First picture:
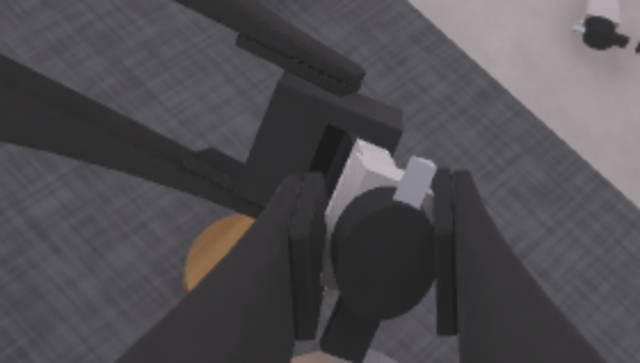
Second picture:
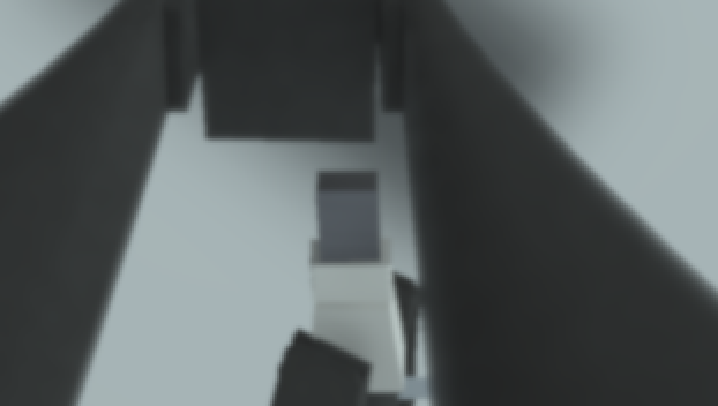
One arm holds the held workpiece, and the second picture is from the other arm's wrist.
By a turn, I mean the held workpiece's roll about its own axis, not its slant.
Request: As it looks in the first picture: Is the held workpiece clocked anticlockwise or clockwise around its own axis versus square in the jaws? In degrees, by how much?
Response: clockwise, 25.4°

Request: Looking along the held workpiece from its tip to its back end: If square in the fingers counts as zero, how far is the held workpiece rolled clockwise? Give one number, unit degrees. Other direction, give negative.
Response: -25.4

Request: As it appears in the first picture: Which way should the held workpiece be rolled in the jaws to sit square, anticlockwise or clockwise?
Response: anticlockwise
